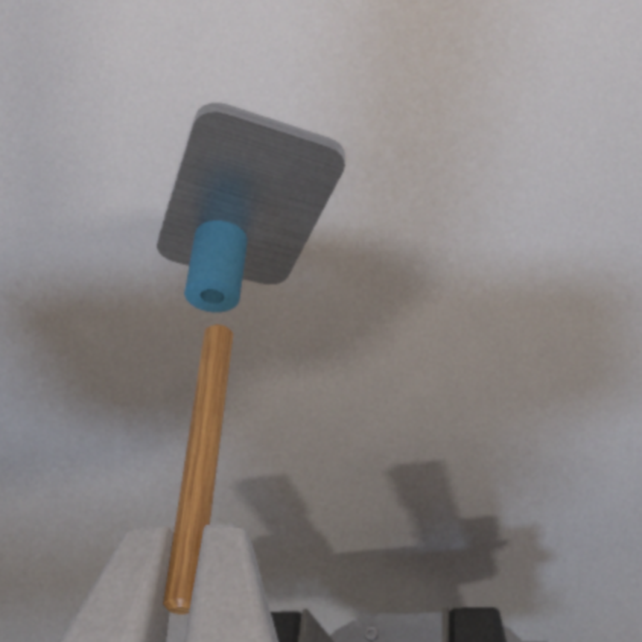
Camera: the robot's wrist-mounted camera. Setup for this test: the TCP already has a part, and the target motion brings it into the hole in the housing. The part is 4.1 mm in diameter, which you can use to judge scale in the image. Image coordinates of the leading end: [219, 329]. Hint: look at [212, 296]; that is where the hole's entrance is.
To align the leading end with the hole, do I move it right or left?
Left
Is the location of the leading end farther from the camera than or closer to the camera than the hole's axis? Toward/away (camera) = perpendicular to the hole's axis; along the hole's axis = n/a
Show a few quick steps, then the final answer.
Leading end at [219, 329], hole at [212, 296]
Gap along the axis ≈ 24.5 mm
Pushed straight in, it lands at [236, 206]
Its miss has a component of 92.4 px closer to the camera
Scale that way ≈ 3.7 px/mm
Offset = 92.4 / 3.7 = 25.0 mm
So: Closer
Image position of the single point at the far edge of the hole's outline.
[211, 303]
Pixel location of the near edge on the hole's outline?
[213, 289]
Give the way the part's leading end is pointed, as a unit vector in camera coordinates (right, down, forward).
[-0.05, -0.79, 0.61]
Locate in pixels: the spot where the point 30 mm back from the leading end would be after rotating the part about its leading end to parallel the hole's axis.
[190, 531]
